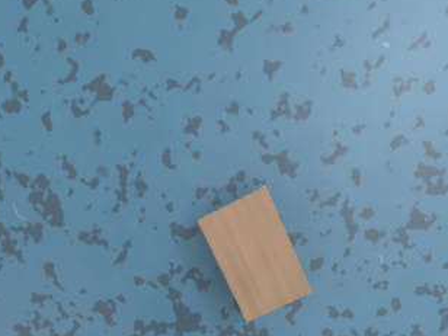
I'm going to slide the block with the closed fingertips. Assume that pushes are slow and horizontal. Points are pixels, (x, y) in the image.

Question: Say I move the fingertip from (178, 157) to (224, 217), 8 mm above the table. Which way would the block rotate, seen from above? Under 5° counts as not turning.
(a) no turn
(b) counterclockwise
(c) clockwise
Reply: a
